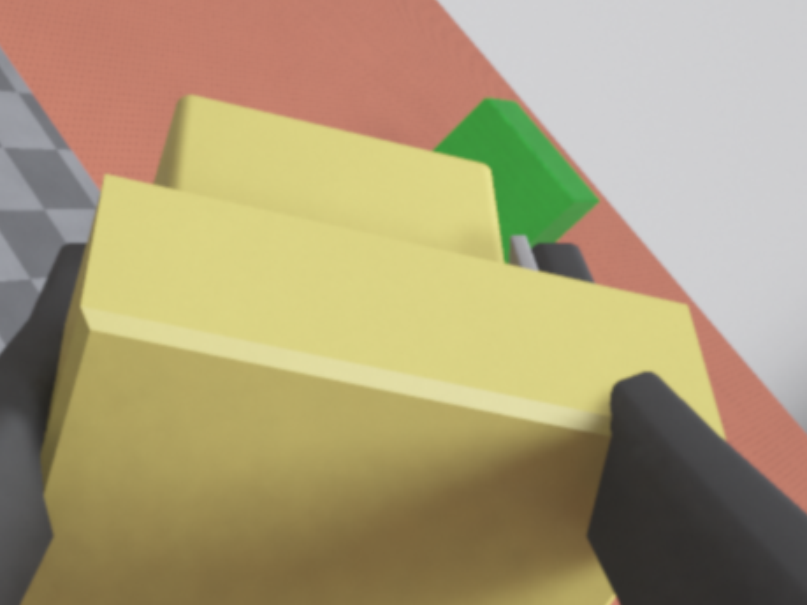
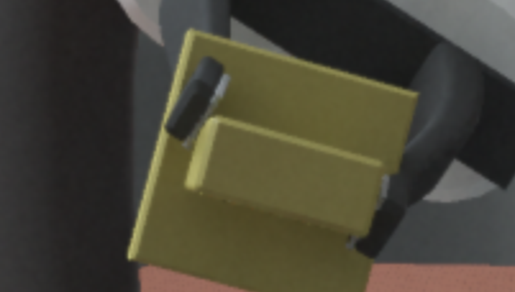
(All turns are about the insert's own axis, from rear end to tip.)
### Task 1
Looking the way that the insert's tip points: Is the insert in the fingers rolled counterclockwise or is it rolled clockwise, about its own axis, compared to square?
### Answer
clockwise
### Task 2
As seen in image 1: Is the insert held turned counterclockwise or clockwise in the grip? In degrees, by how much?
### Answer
clockwise, 17°
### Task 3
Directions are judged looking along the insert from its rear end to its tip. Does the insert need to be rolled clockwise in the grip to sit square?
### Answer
no
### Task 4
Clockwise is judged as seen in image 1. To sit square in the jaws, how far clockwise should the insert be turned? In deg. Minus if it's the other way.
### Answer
-17
